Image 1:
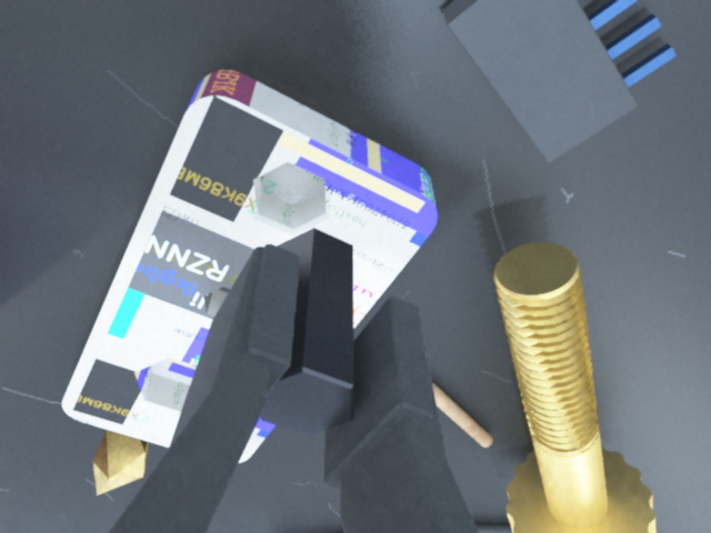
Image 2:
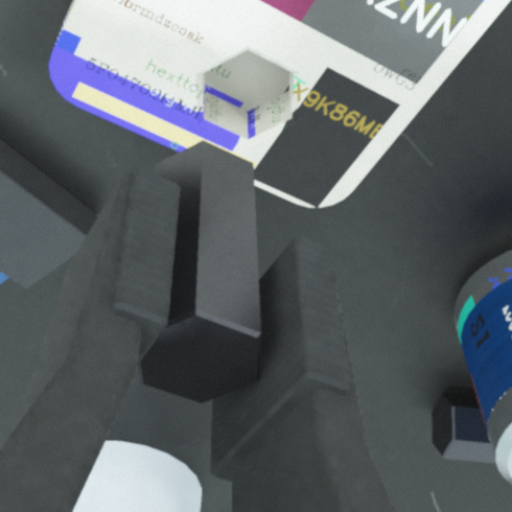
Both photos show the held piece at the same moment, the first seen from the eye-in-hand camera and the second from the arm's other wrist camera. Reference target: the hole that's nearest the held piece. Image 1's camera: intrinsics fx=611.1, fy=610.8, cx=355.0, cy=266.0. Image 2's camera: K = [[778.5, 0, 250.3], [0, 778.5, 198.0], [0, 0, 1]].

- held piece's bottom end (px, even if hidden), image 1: (316, 260)
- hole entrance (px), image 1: (290, 199)
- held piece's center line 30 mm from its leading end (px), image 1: (307, 378)
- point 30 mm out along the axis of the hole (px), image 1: (278, 285)
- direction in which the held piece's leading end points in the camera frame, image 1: [0.00, -0.65, 0.76]
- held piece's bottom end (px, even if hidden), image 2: (205, 184)
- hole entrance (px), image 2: (247, 99)
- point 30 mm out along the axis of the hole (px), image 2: (250, 205)
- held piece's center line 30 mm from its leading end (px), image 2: (200, 327)
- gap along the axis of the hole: 23.7 mm
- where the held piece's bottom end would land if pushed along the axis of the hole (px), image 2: (209, 104)
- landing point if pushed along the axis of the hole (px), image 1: (320, 196)
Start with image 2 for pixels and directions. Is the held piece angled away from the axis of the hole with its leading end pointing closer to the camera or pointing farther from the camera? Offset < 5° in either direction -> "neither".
neither
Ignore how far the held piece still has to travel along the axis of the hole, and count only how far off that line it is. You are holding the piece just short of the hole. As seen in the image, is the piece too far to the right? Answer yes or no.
No
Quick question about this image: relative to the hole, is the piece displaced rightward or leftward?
It's displaced leftward.
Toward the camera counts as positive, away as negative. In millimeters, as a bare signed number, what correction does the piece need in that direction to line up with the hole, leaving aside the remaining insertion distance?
1.1
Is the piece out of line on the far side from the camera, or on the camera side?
On the far side from the camera, 1.1 mm.
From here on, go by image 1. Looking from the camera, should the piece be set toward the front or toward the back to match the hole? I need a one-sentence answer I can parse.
It should be set toward the back.
